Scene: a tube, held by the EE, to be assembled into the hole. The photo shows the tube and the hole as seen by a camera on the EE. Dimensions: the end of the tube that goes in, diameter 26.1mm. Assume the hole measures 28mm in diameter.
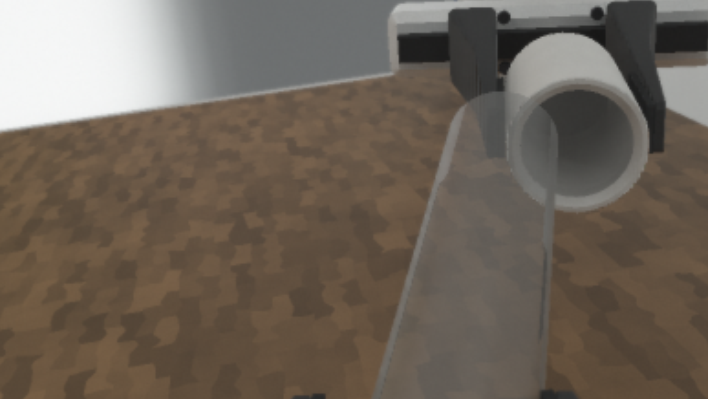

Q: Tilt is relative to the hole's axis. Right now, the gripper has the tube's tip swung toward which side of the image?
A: Right

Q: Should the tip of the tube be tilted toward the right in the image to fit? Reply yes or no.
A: no

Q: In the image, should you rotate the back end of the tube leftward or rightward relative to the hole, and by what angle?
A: Rightward, 6°

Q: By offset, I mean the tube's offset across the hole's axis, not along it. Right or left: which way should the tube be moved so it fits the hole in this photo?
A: right

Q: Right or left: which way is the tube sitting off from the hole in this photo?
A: left

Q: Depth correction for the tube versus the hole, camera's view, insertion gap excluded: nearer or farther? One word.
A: farther

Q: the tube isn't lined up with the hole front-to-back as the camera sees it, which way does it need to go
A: back, away from the camera

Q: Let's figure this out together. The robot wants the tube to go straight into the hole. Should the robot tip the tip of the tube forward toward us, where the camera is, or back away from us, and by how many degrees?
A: Back away from us, 8 degrees.

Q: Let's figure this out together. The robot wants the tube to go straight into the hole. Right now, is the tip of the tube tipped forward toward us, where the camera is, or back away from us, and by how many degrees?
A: Forward toward us, 8 degrees.

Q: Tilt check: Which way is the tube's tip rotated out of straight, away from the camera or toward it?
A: The tip is rotated 8° toward the camera.
